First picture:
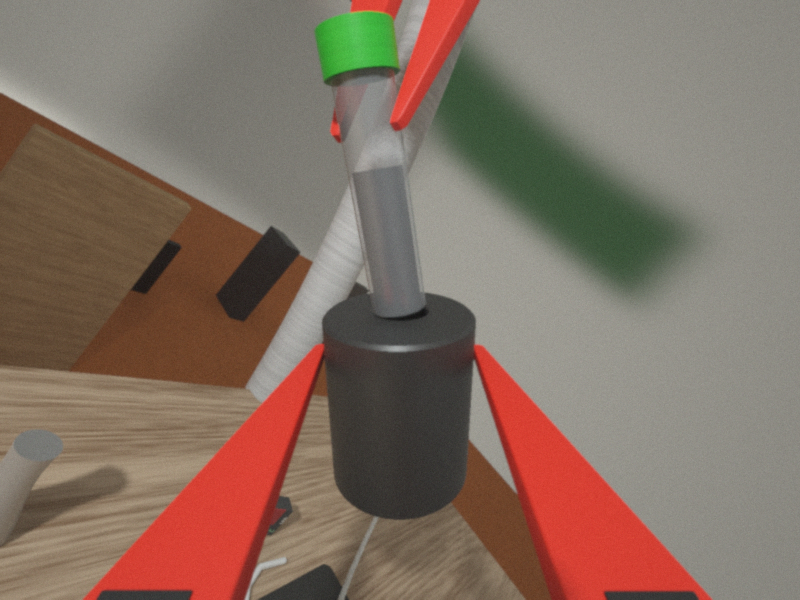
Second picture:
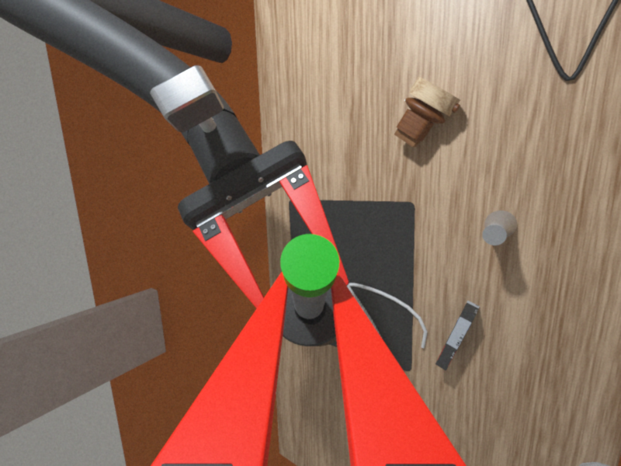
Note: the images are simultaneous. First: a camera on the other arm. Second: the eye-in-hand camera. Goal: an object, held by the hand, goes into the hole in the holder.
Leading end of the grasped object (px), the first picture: [399, 308]
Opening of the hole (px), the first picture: [401, 309]
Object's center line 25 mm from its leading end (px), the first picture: [390, 250]
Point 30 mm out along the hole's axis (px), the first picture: [400, 239]
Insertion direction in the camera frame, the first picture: [0.01, 0.94, 0.34]
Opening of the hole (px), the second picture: [310, 308]
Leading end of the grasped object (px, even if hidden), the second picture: [309, 303]
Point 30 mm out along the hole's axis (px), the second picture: [304, 302]
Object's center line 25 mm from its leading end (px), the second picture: [309, 296]
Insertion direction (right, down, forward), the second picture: [0.12, 0.34, 0.93]
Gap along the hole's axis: 1.6 mm
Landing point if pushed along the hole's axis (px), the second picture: [309, 304]
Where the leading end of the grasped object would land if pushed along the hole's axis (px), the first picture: [399, 312]
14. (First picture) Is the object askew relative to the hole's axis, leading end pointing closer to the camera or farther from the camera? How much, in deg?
1° closer
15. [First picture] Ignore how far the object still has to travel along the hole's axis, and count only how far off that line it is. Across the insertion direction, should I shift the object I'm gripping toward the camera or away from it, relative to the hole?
I should shift it away from the camera.
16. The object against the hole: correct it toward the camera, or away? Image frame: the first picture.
away
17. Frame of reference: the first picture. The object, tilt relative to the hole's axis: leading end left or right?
Right
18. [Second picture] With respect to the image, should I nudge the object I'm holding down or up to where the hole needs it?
down
